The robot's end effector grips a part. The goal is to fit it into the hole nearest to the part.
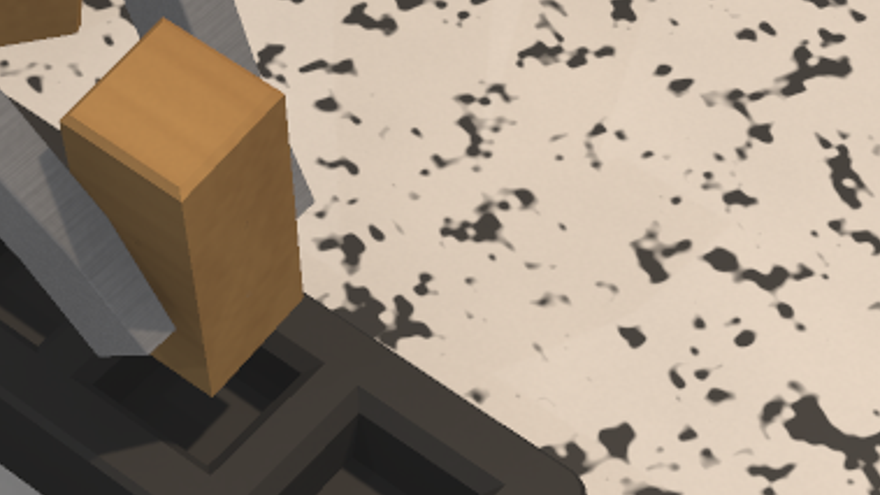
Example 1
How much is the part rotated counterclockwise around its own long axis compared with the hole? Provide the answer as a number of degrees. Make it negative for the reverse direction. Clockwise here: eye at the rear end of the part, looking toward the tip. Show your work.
Across its tip, its midline runs from [162, 357] to [244, 269]
Matched to the hole, that would run from [163, 357] to [243, 269]
So it's rolled about 1° clockwise
Answer: -1

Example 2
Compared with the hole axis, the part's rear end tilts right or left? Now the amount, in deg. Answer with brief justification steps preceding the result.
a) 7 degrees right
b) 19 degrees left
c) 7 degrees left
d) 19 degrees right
Tip at [203, 313]
30 mm back along its center line: [182, 176]
If it were straight, that would be at [214, 149]
The difference has a component of 30.5 px left
At about 8.97 px/mm, that's 30.5 / 8.97 = 3.4 mm
Its rear end leans asin(3.4 / 30) = 7° that way, so its tip points right
Answer: c

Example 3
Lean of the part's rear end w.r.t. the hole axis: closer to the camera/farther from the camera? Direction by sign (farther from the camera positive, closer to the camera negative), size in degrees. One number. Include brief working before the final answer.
If it were straight, the part would be seen about 38° from end-on
It's seen about 31° from end-on
Its rear end leans 38 - 31 = 7° closer to the camera, so its tip points farther from the camera
Answer: -7

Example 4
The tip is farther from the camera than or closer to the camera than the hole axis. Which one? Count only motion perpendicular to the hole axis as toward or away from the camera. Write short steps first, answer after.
Tip at [203, 313], hole at [198, 369]
Gap along the axis ≈ 8.0 mm
Pushed straight in, it lands at [201, 353]
Its miss has a component of 16.6 px farther from the camera
Scale that way ≈ 6.55 px/mm
Offset = 16.6 / 6.55 = 2.5 mm
Answer: farther

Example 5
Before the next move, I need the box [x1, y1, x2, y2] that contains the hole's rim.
[92, 286, 302, 456]

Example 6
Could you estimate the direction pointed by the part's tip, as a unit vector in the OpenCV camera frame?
[0.08, 0.52, 0.85]

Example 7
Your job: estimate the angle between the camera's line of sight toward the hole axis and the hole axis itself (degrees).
37
